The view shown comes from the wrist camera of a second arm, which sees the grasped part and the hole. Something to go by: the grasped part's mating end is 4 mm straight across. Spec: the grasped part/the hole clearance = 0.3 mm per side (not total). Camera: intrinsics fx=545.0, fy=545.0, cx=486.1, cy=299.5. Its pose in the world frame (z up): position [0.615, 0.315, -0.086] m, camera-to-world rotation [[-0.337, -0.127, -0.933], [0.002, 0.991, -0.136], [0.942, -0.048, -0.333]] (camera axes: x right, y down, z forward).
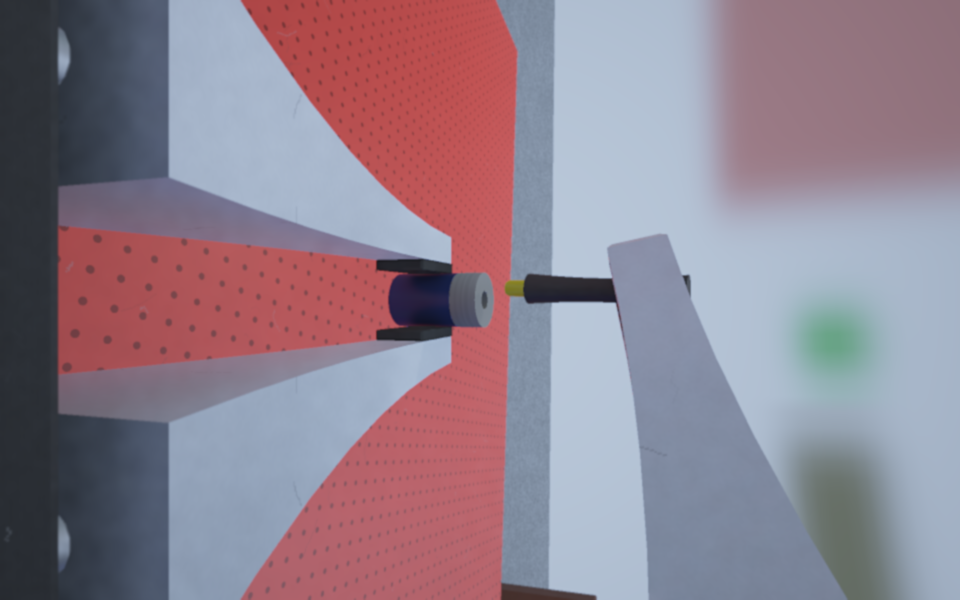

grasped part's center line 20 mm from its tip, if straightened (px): [590, 287]
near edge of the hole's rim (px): [481, 300]

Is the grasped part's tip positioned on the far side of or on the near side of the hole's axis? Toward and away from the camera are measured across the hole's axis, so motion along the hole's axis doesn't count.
near side

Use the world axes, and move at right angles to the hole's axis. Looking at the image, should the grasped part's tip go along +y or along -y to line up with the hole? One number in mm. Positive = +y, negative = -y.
2

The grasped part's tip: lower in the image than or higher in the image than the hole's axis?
higher

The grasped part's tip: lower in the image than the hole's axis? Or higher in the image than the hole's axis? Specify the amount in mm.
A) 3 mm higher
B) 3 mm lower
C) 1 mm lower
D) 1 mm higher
A
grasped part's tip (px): [507, 288]

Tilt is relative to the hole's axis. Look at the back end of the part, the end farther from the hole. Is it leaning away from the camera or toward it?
Toward it

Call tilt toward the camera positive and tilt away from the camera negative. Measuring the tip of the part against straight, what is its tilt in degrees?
-7.6°
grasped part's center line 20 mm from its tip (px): [587, 289]
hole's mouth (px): [484, 300]

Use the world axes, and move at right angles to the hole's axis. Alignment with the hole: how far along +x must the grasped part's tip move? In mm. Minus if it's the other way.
-5
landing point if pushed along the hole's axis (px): [478, 288]

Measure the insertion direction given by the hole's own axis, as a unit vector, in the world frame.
[0.00, -0.05, -1.00]

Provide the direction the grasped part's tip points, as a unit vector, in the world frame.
[-0.13, -0.09, -0.99]
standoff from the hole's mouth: 7 mm
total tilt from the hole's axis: 7.8 deg
